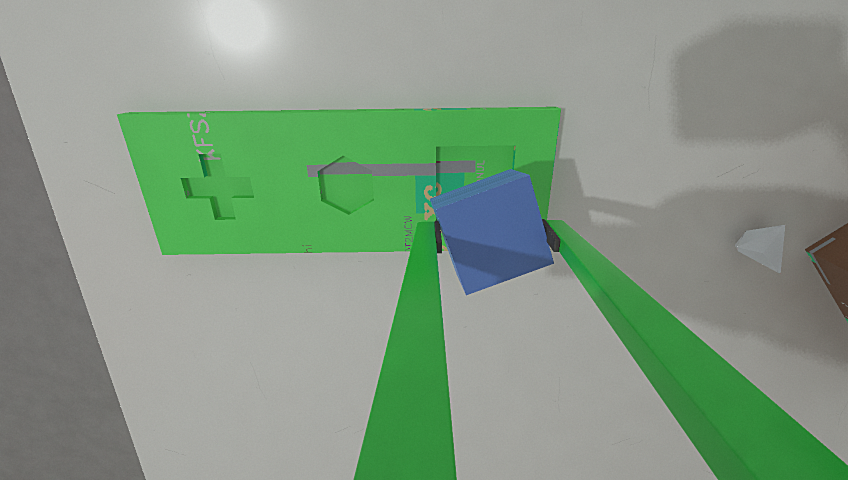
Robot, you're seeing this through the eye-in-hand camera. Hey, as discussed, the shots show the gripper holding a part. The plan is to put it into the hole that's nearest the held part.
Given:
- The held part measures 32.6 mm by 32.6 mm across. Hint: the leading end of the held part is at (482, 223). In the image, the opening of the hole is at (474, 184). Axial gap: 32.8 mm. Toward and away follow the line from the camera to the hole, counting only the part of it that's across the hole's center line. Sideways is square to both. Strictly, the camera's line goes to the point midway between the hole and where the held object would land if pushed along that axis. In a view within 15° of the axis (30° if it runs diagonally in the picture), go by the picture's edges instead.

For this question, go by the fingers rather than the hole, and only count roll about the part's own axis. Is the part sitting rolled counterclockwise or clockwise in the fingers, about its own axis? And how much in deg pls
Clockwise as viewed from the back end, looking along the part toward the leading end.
Counterclockwise, 19°
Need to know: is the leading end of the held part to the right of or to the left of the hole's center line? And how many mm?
Left, 2.6 mm
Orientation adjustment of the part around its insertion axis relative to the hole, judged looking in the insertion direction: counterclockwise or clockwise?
clockwise
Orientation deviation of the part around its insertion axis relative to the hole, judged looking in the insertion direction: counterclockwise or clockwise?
counterclockwise
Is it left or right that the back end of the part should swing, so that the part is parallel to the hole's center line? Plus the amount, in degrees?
Left, 7°
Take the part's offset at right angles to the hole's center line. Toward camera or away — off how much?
4.9 mm away from the camera.
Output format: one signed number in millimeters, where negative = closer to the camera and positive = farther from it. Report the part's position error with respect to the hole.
4.9
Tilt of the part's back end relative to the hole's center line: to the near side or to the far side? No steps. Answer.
Near side
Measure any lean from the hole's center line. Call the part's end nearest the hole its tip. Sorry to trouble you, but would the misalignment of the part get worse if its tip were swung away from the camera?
Yes
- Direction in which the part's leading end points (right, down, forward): [-0.08, -0.26, 0.96]
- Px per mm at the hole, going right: 2.2
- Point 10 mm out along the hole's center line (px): (477, 191)
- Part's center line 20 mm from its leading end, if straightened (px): (490, 245)
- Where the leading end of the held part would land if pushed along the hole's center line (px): (472, 195)
